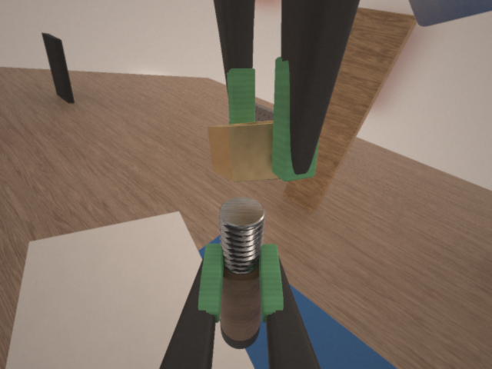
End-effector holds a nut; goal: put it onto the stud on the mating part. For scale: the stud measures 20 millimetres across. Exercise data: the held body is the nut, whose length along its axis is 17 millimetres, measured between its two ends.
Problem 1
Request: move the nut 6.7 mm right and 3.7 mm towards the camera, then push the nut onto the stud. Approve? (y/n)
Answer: No. That move goes the wrong way. Tilt the nut's rear end 6° right and 15° towards the camera, pivoting on its leading end. Move the nut 6.7 mm left and 3.7 mm towards the camera. Then push it straight on.
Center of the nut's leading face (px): x=260, y=168
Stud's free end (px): x=242, y=209
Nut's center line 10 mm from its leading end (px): x=259, y=142
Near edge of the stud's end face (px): x=240, y=225
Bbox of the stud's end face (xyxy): [220, 197, 263, 225]
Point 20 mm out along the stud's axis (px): x=242, y=167
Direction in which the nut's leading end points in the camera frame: [0.08, 0.95, 0.30]
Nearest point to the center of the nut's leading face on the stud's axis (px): x=242, y=172
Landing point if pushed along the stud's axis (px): x=258, y=205
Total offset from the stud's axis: 7.6 mm
